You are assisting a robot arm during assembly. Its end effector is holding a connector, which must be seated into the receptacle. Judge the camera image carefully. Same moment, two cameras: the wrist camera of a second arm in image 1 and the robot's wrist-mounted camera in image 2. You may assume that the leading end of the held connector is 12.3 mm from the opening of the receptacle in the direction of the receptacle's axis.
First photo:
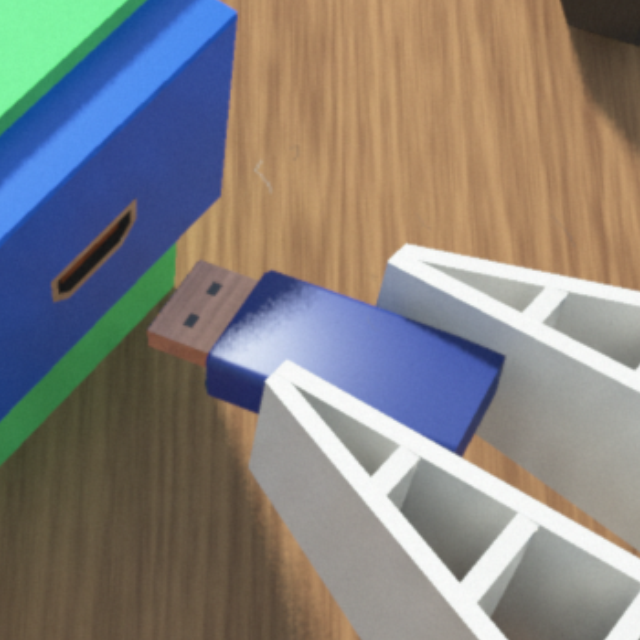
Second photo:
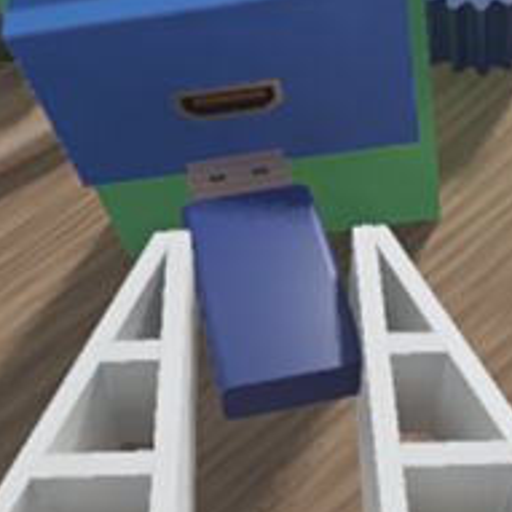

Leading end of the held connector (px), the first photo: (172, 306)
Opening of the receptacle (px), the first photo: (94, 255)
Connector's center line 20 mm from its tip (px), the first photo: (317, 360)
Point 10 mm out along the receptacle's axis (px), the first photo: (155, 298)
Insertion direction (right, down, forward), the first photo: [-0.78, -0.58, 0.24]
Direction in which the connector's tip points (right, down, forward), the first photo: [-0.88, -0.37, 0.29]
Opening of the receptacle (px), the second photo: (229, 101)
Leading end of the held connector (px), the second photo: (234, 166)
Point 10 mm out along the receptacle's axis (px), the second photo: (229, 153)
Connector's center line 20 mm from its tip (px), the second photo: (261, 266)
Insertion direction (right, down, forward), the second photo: [-0.04, -0.82, 0.57]
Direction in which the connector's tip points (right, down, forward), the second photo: [-0.22, -0.70, 0.68]
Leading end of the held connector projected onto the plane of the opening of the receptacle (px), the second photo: (233, 102)
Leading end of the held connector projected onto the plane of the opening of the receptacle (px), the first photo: (97, 253)
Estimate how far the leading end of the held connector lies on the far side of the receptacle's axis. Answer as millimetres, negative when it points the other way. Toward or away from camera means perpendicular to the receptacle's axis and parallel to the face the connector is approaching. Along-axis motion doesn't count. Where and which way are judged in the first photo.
+0.6
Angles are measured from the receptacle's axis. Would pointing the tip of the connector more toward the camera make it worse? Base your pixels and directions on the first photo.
No
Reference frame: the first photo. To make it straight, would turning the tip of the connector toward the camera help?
Yes
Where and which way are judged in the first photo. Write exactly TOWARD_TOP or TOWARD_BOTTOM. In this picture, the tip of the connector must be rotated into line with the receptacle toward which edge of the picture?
TOWARD_TOP
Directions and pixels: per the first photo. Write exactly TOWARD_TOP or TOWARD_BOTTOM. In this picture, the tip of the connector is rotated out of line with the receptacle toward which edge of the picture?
TOWARD_BOTTOM
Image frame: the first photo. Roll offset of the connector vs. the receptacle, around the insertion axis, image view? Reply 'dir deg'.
cw 9
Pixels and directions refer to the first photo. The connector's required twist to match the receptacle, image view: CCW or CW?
CCW
